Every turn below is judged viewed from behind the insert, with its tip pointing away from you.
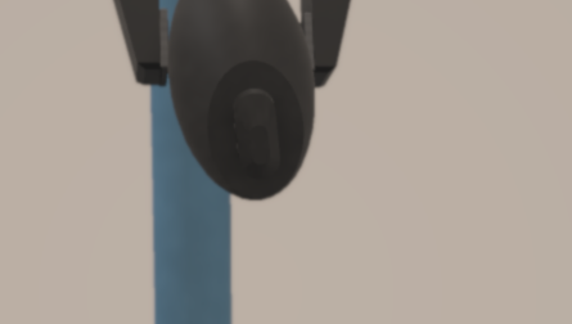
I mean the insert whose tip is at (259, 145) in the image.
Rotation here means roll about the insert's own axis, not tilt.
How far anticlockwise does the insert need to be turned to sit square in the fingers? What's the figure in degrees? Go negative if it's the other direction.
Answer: 10
